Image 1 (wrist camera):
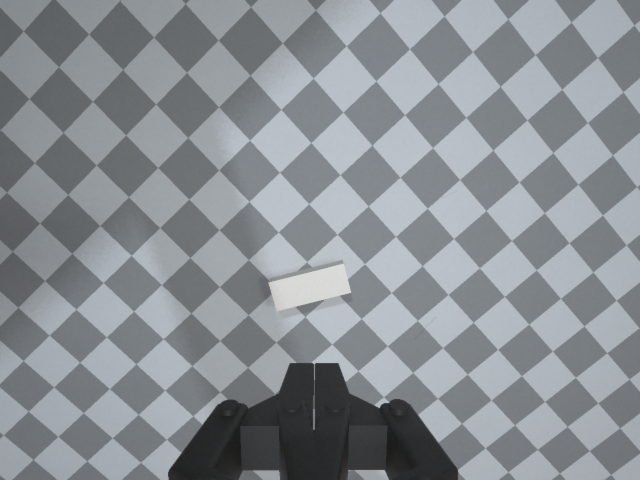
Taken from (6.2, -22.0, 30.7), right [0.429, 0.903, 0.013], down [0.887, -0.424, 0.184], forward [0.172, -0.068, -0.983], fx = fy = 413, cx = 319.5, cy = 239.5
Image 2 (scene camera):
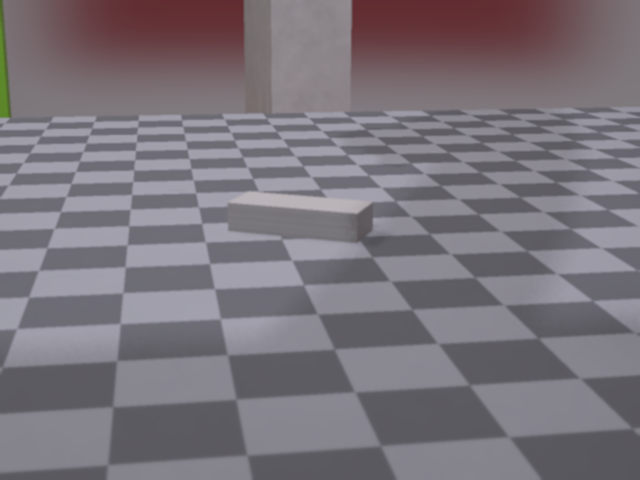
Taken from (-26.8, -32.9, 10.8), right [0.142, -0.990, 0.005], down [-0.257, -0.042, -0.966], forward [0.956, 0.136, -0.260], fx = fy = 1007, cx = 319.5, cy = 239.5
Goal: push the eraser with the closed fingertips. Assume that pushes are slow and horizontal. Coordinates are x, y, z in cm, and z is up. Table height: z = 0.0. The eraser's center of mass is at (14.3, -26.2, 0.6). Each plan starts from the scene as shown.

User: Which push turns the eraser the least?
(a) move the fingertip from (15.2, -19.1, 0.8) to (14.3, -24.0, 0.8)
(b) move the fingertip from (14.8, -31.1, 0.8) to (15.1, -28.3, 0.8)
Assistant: (a)

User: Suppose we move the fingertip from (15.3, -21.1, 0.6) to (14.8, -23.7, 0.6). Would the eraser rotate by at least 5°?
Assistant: No.

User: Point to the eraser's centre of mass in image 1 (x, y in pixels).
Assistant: (310, 285)

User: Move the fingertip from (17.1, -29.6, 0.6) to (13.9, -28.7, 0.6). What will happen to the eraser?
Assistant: It slides, and turns clockwise by about 25° (seen from above).

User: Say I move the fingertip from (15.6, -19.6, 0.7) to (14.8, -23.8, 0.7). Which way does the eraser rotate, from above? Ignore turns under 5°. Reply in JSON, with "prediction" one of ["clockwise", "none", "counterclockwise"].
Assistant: {"prediction": "none"}

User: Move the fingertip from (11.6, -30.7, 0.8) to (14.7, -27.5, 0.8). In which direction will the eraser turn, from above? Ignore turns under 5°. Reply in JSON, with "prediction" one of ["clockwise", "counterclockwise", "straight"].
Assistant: {"prediction": "counterclockwise"}

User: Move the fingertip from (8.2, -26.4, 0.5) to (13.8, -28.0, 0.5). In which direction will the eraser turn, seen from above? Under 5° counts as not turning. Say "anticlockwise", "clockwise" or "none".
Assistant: anticlockwise

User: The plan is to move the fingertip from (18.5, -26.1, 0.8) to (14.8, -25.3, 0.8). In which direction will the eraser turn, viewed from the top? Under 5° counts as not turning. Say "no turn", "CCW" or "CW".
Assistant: CCW

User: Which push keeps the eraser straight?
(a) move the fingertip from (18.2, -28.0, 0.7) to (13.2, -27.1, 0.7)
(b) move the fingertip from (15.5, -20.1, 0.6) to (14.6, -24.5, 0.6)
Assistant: (b)

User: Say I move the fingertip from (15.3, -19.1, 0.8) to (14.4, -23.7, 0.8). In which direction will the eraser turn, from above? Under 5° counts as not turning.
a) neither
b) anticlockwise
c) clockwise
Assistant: a

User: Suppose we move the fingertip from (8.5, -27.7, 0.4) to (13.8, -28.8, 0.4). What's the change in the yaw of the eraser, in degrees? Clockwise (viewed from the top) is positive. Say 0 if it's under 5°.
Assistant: -28
